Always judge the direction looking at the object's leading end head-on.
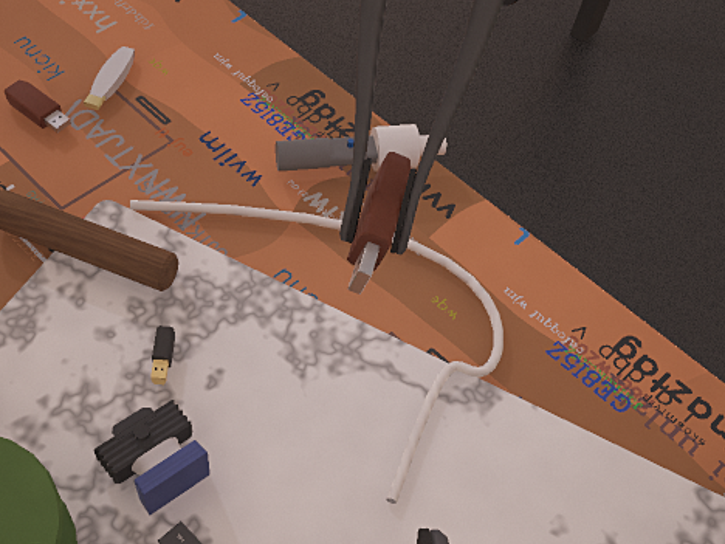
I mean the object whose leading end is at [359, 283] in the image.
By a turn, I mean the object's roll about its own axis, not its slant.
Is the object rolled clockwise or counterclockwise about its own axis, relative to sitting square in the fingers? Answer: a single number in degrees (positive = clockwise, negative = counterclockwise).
13
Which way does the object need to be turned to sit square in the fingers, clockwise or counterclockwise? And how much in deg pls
counterclockwise, 13°
